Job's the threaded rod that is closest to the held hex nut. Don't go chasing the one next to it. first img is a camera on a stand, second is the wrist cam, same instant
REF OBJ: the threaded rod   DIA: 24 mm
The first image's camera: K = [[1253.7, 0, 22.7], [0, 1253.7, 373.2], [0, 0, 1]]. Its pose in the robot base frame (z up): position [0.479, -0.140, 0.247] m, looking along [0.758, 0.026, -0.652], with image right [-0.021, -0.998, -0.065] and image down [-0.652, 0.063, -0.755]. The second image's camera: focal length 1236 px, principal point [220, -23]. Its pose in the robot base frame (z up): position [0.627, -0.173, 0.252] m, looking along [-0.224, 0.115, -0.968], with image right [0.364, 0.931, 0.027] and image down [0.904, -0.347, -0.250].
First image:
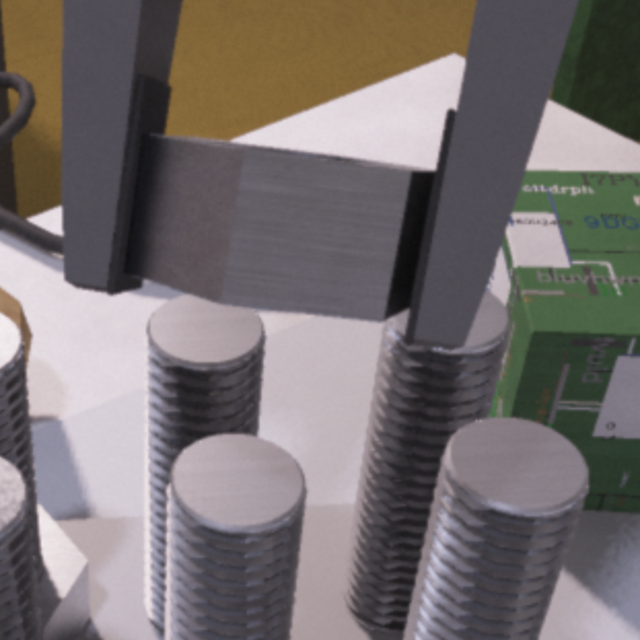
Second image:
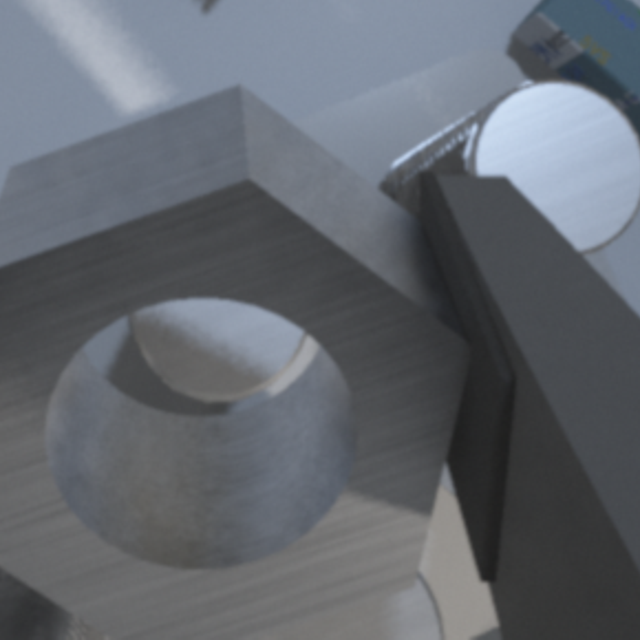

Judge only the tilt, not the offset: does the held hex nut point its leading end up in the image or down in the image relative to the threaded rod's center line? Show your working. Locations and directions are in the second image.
Leading end at [201, 303]
20 mm back along its center line: [201, 435]
If it were straight, that would be at [204, 304]
The difference has a component of 132.8 px down in the image
At about 13.43 px/mm, that's 132.8 / 13.43 = 9.9 mm
Its rear end leans asin(9.9 / 20) = 30° that way, so its leading end points up in the image
Final answer: up
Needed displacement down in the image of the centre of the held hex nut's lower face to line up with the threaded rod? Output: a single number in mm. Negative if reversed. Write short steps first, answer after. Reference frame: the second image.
Leading end at [201, 303], threaded rod at [221, 303]
Gap along the axis ≈ 40.8 mm
Pushed straight on, it lands at [197, 301]
Its miss has a component of 1.7 px up in the image
Scale that way ≈ 8.23 px/mm
Offset = 1.7 / 8.23 = 0.2 mm
Final answer: +0.2
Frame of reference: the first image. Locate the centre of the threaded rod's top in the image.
[237, 477]
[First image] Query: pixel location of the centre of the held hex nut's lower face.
[269, 290]
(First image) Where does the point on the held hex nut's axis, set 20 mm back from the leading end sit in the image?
[292, 155]
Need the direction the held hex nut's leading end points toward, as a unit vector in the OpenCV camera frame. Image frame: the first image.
[-0.12, 0.97, 0.22]
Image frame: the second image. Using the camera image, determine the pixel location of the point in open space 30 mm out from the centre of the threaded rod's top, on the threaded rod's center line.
[229, 305]
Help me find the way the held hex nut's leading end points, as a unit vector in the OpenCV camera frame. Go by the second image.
[-0.02, -0.26, 0.97]
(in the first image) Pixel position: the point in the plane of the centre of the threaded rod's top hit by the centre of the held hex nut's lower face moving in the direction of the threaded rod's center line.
[254, 482]
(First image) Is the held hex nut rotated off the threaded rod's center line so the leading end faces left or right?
left
